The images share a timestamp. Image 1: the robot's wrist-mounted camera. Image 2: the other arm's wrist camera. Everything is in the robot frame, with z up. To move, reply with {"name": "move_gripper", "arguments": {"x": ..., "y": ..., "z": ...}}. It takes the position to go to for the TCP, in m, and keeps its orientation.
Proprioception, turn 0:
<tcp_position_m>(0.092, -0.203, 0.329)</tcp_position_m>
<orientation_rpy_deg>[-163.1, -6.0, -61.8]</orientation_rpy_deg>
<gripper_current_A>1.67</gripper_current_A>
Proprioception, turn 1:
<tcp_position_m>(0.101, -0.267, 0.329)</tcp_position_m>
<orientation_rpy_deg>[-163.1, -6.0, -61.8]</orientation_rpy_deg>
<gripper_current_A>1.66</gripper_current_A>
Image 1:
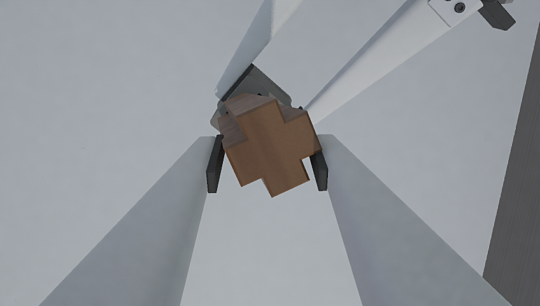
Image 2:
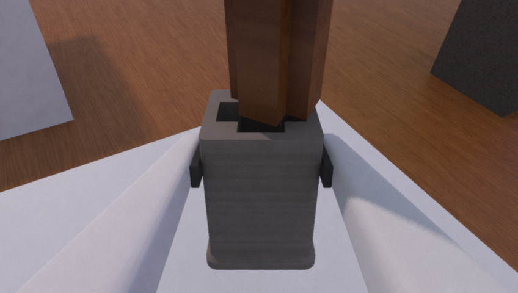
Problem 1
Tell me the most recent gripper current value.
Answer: 1.66 A
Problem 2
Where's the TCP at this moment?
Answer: (0.101, -0.267, 0.329)
